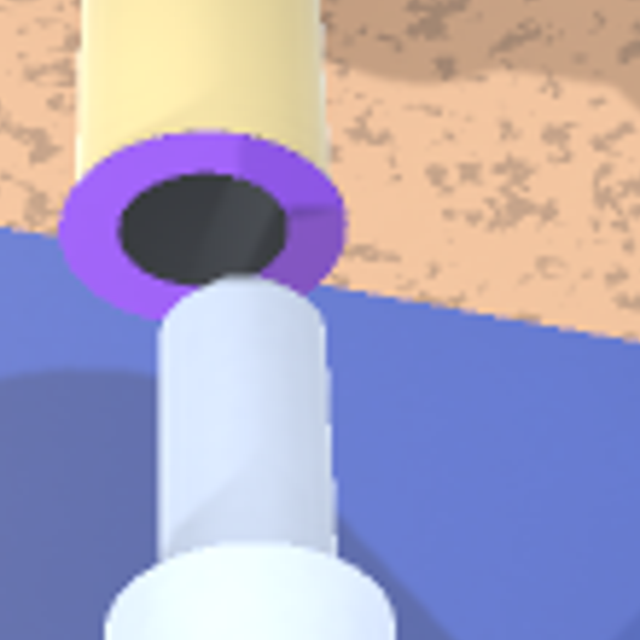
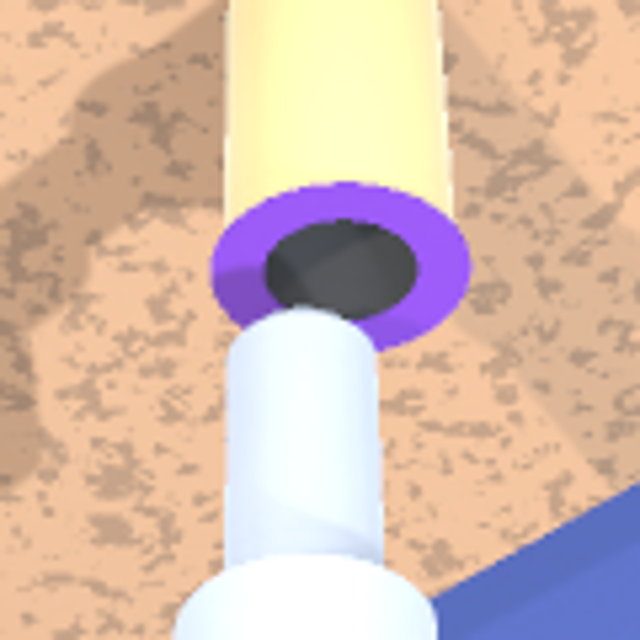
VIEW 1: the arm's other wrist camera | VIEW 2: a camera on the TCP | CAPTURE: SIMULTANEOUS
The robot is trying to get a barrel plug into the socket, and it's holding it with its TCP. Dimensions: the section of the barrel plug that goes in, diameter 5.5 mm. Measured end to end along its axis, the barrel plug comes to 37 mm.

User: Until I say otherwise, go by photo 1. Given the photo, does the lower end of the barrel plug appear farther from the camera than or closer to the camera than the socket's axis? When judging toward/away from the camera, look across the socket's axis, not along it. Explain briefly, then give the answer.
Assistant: Photo 1: tip at (242, 313), socket at (203, 229)
Photo 2: tip at (301, 341), socket at (340, 270)
Let g be the gap along the axis, d the offset away from photo 1's camera, and s the offset to the right in photo 1
s ≈ 1.3 mm
In photo 1 it looks 2.6 mm out along the axis: 0.79 g + 0.62 d = 2.6
In photo 2 it looks 2.3 mm out along the axis: 0.8 g - 0.32 d + 0.52 s = 2.3
Solving: g = 2.5 mm, d = 1.1 mm
Answer: Farther
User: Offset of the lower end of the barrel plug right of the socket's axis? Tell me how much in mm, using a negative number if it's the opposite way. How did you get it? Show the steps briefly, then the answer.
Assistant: Tip at (242, 313), socket at (203, 229)
Gap along the axis ≈ 2.5 mm
Pushed straight in, it lands at (240, 248)
Its miss has a component of 36.8 px right
Scale that way ≈ 29.21 px/mm
Offset = 36.8 / 29.21 = 1.3 mm
Answer: +1.3
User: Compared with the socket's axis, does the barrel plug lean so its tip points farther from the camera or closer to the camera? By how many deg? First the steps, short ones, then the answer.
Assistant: Tip at (242, 313)
10 mm back along its center line: (249, 600)
If it were straight, that would be at (249, 600)
The difference has a component of 0.0 px farther from the camera
At about 19.8 px/mm, that's 0.0 / 19.8 = 0.0 mm
Its tail end leans asin(0.0 / 10) = 0° that way
Answer: 0°
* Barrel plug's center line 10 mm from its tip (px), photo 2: (305, 604)
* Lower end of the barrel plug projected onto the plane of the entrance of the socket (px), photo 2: (300, 281)
